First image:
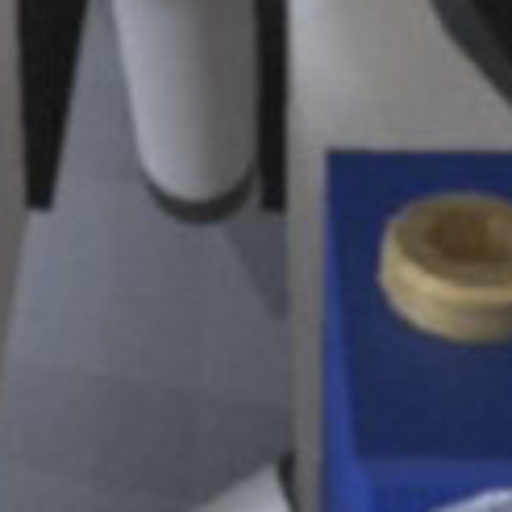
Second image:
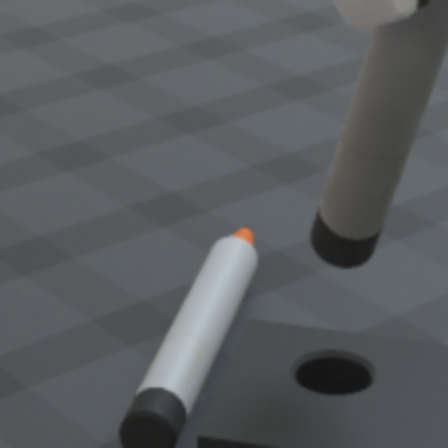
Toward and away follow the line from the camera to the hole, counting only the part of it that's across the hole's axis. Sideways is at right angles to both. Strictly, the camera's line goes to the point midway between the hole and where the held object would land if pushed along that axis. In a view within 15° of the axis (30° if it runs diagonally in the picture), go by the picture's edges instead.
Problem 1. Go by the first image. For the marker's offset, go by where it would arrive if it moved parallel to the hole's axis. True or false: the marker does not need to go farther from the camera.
True

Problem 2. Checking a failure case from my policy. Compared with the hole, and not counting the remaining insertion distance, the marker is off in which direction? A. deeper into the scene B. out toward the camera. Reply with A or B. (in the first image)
A

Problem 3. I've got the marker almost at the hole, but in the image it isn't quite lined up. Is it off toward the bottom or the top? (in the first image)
bottom

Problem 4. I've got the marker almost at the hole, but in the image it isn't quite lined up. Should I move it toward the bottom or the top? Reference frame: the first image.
top

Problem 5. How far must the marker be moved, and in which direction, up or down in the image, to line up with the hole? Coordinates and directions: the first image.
2.1 mm up

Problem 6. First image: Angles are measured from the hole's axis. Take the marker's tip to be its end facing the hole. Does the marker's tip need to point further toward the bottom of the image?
No

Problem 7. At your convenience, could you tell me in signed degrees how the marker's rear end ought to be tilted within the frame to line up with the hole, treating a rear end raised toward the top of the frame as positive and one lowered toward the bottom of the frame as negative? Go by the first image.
-17°

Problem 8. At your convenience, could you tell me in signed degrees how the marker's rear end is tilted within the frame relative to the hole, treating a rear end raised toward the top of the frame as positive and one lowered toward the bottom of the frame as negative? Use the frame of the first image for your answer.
+17°

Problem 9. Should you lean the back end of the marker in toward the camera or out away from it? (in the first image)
away

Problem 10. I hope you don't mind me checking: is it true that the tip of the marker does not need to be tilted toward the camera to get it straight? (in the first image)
No

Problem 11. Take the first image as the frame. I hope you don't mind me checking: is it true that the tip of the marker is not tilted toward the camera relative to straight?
Yes
